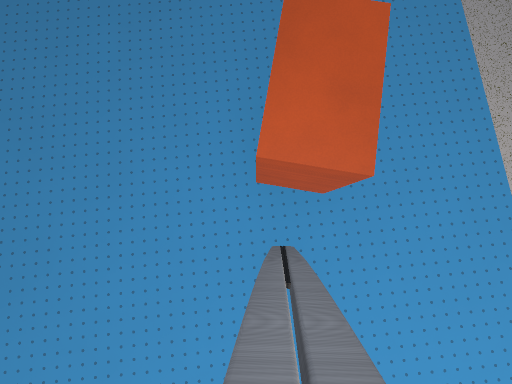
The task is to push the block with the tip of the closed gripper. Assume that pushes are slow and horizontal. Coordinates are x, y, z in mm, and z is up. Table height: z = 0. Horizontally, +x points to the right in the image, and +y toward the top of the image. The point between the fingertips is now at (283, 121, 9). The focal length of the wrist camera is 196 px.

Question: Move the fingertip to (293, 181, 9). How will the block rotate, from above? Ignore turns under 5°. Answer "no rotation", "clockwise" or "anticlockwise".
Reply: no rotation
